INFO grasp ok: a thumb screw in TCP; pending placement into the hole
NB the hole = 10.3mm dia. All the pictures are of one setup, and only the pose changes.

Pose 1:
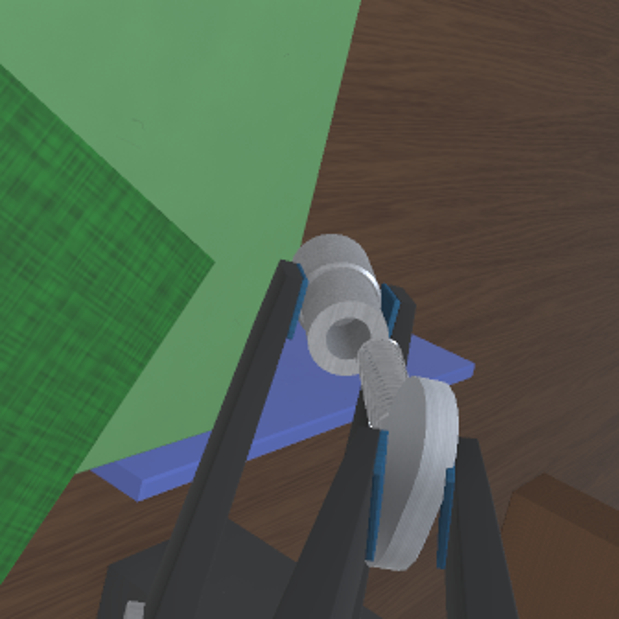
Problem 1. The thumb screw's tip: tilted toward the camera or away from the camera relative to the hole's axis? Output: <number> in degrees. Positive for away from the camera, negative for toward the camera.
-6.6

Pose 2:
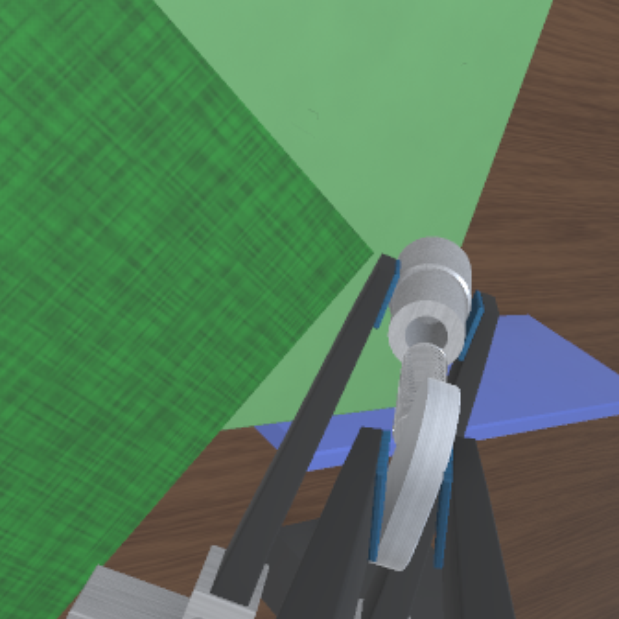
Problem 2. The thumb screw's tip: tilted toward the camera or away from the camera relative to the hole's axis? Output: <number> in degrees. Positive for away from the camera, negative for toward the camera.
-5.1

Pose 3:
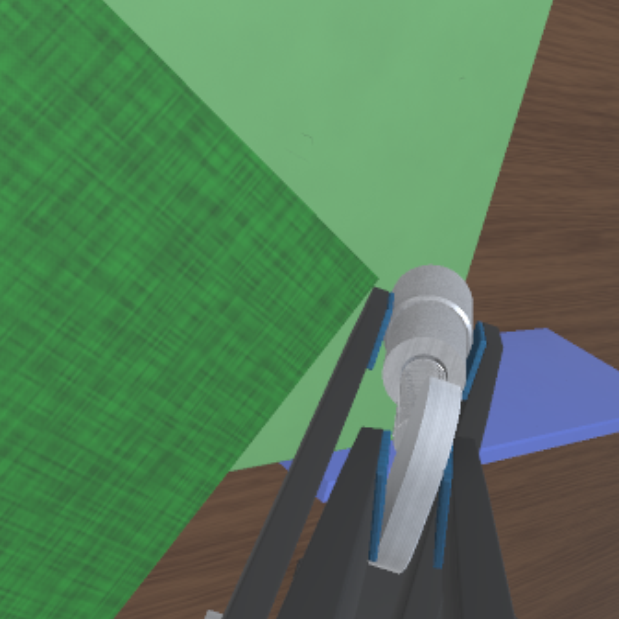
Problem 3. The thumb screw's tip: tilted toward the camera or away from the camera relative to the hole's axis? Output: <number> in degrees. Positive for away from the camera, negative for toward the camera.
0.0

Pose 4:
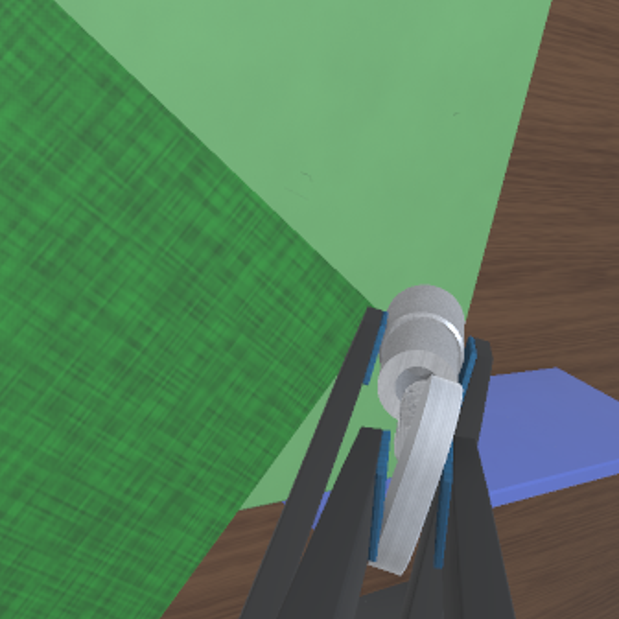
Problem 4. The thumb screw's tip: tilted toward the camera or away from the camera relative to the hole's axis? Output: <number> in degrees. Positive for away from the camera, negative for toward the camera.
5.2

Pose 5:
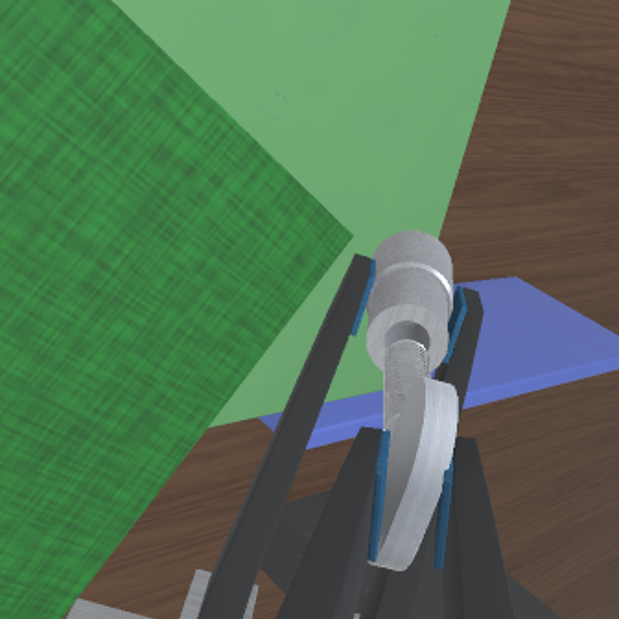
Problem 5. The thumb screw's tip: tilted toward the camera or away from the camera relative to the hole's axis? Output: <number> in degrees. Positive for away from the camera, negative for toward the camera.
-4.0

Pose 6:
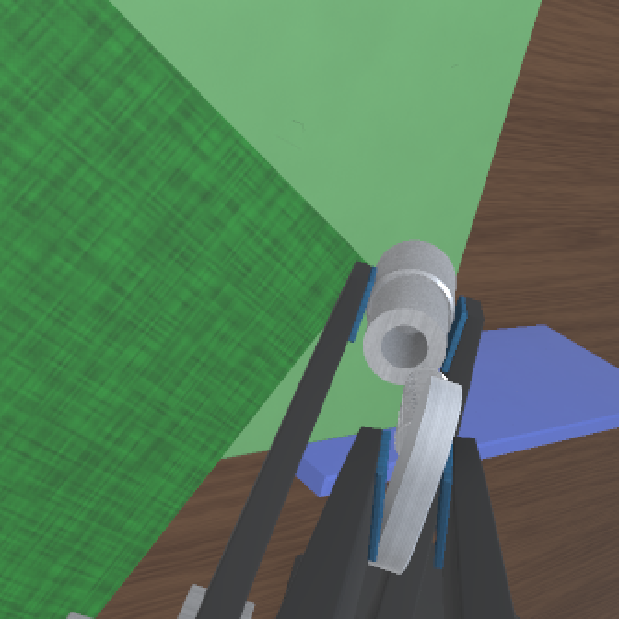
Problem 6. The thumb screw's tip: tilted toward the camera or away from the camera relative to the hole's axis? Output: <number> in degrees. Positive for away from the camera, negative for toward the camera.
3.1

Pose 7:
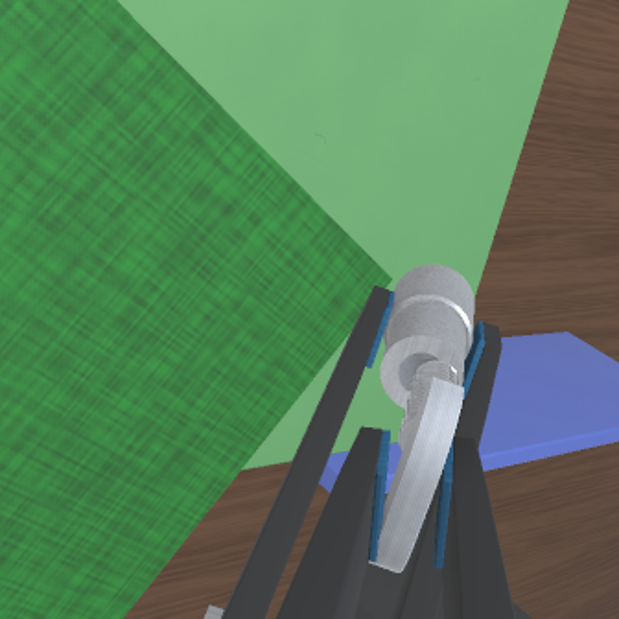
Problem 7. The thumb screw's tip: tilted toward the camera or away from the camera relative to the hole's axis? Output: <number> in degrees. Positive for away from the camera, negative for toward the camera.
0.0
